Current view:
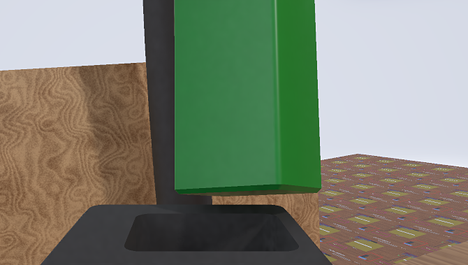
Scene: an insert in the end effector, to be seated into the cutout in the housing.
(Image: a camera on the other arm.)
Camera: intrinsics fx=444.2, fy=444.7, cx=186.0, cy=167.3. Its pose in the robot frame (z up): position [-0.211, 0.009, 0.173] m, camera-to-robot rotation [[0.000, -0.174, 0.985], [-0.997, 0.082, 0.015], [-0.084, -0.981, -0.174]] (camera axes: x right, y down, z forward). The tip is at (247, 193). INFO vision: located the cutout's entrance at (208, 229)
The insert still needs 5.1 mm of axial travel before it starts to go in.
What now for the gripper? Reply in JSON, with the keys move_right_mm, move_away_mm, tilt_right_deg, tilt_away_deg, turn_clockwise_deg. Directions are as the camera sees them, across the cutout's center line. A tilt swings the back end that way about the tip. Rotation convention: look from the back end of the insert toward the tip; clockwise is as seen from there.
{"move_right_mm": -9.6, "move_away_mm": -17.5, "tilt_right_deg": 2, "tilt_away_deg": -16, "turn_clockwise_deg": -40}
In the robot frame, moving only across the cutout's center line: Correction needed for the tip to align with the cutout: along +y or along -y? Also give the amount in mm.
11.2 mm +y
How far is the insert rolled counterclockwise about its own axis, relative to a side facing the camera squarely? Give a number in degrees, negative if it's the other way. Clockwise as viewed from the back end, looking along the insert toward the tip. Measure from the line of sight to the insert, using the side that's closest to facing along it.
-32.2
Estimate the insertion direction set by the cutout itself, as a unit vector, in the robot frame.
[-0.01, 0.08, -1.00]
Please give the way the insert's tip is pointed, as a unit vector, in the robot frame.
[-0.28, 0.08, -0.96]
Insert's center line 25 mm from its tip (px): (245, 103)
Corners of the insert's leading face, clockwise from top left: (178, 194), (277, 189), (317, 193), (224, 196)
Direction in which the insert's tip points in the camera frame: [0.00, 0.99, -0.11]
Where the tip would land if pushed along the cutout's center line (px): (246, 211)
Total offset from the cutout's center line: 19.9 mm
